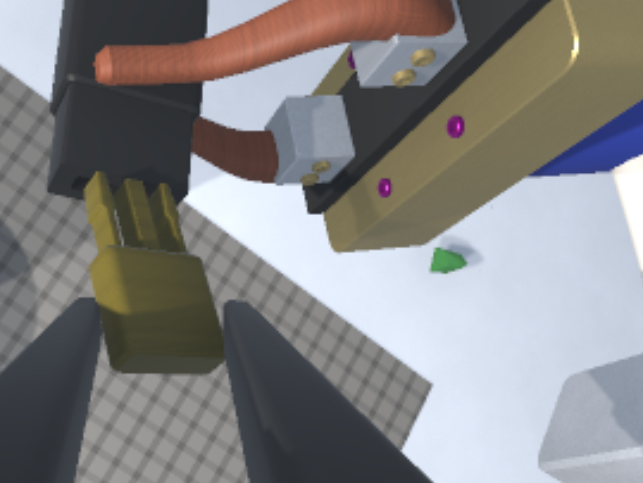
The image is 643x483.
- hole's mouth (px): [116, 192]
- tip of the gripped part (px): [126, 187]
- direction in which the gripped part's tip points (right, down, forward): [-0.23, -0.87, 0.42]
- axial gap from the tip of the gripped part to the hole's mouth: 3.0 mm
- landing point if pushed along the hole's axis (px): [128, 174]

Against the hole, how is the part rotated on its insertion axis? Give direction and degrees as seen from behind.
Clockwise 12°

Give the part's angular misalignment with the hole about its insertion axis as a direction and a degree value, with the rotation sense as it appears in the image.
clockwise 12 deg

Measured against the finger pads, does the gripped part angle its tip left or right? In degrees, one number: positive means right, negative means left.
-14

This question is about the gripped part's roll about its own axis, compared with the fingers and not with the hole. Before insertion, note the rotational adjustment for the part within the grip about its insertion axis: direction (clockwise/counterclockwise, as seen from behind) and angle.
Counterclockwise, 30°

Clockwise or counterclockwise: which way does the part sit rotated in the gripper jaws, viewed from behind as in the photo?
Clockwise

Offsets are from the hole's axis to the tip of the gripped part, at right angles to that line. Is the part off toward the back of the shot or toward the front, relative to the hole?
Toward the front

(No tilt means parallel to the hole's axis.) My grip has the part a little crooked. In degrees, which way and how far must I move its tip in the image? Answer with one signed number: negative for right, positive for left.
-16°

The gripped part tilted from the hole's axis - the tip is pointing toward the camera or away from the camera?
away

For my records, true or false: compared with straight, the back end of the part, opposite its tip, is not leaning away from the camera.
True
